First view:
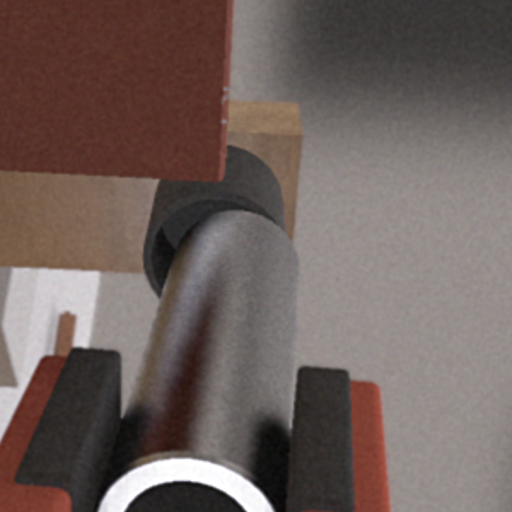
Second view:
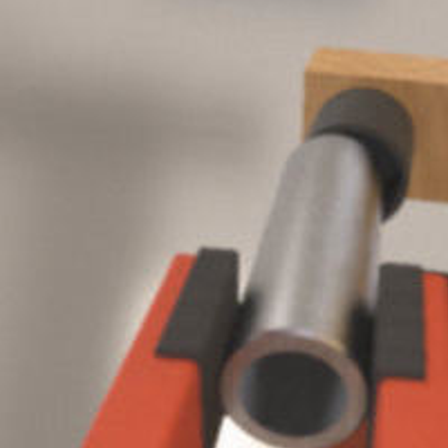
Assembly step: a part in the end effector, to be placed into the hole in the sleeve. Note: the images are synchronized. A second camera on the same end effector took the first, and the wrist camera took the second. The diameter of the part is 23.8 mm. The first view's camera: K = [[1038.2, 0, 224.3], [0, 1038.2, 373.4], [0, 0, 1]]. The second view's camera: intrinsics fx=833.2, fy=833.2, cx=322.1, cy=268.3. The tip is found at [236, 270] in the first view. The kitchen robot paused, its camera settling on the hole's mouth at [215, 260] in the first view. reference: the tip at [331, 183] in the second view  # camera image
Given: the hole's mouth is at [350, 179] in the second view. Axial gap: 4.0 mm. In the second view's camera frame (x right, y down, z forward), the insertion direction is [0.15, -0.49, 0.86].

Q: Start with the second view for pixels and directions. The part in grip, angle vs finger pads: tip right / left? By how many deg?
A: 0 deg
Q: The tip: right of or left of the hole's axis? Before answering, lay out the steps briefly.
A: Tip at [331, 183], hole at [350, 179]
Gap along the axis ≈ 4.0 mm
Pushed straight in, it lands at [334, 176]
Its miss has a component of 16.7 px left
Scale that way ≈ 4.24 px/mm
Offset = 16.7 / 4.24 = 3.9 mm
So: left
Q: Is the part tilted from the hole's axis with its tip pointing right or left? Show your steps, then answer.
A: Tip at [331, 183]
50 mm back along its center line: [310, 298]
If it were straight, that would be at [292, 295]
The difference has a component of 17.8 px right
At about 5.54 px/mm, that's 17.8 / 5.54 = 3.2 mm
Its tail end leans asin(3.2 / 50) = 4° that way, so its tip points left
So: left
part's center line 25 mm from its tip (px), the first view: [224, 333]
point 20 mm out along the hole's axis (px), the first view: [211, 307]
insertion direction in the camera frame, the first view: [0.02, -0.51, 0.86]
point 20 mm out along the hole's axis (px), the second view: [339, 216]
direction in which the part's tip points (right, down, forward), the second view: [0.09, -0.50, 0.86]
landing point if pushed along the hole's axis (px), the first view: [236, 261]
